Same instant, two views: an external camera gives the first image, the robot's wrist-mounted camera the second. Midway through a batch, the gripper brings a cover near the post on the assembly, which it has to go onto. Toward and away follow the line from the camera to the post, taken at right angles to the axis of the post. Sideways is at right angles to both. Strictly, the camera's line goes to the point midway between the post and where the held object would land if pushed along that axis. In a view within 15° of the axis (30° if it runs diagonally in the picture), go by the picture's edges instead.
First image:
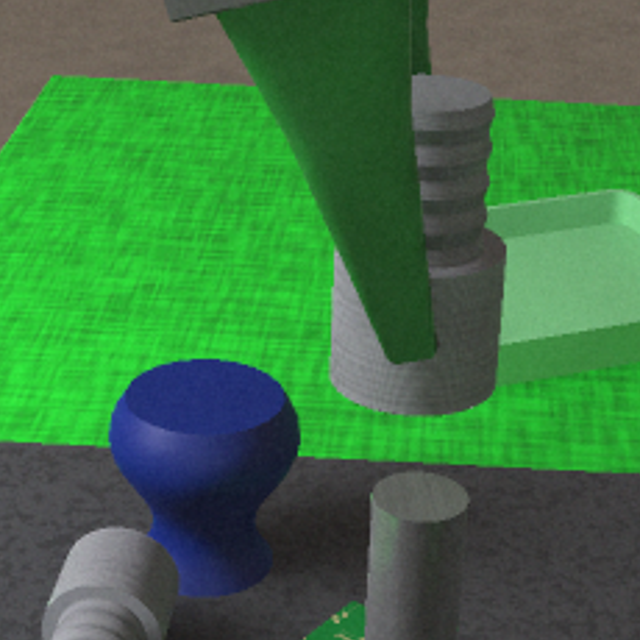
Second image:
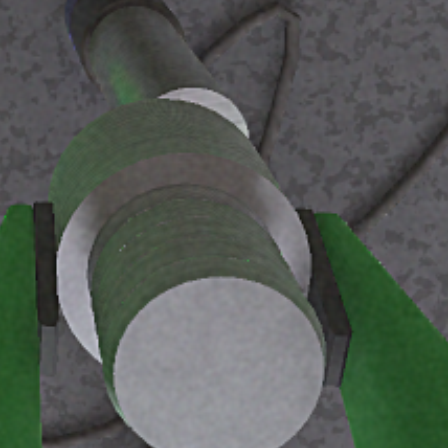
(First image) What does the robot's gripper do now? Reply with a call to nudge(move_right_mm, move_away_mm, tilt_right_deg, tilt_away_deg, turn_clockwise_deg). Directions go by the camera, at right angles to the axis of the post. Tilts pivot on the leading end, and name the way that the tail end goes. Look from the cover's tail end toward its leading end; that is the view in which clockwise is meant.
nudge(2.5, -6.8, 0, -2, 0)
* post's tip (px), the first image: (420, 496)
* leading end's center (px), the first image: (412, 379)
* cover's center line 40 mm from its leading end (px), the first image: (426, 150)
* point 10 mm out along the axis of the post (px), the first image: (423, 444)
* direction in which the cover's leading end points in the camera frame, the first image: [-0.01, 0.91, 0.41]
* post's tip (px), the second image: (189, 144)
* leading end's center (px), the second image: (157, 203)
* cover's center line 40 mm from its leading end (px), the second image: (203, 332)
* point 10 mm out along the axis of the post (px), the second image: (202, 165)
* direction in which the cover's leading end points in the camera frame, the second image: [0.08, -0.28, 0.96]
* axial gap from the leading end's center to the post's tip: 18.3 mm
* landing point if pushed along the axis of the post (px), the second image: (139, 162)
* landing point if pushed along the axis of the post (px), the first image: (406, 474)

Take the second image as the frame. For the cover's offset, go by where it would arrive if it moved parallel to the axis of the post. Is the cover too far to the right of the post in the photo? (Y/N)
N

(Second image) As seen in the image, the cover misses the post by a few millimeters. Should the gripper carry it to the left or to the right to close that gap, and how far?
To the right, 7.2 mm
